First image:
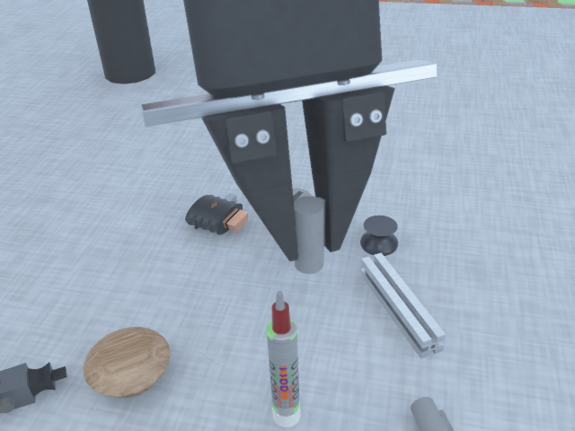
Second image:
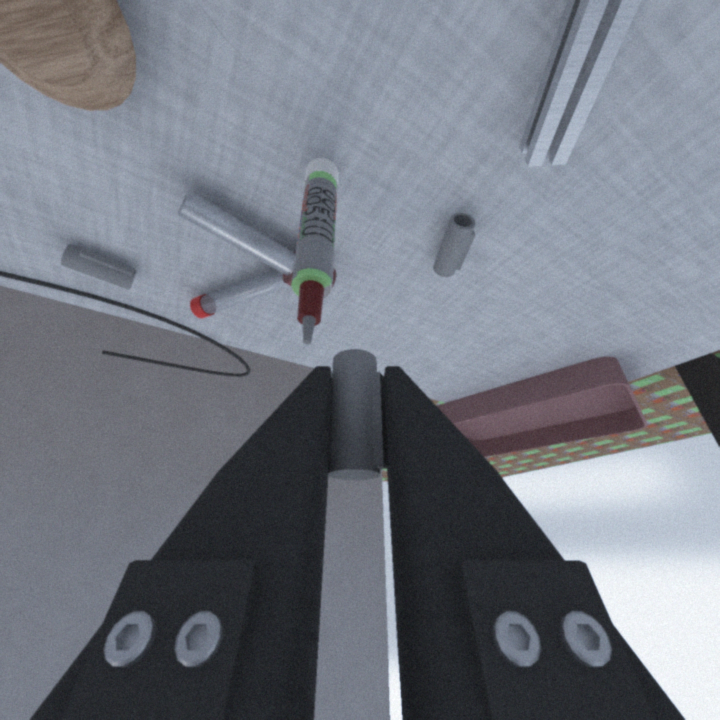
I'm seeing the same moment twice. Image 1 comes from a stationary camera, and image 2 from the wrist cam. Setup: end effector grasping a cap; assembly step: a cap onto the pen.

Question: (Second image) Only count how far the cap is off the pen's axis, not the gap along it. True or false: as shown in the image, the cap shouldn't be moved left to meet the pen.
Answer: False
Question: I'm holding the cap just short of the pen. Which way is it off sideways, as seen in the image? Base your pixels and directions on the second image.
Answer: Right.
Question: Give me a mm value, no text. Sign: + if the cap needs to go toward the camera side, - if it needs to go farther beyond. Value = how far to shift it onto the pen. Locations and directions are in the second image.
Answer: -5.5
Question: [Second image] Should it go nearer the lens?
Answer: No
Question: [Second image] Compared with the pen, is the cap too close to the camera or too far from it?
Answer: Too close
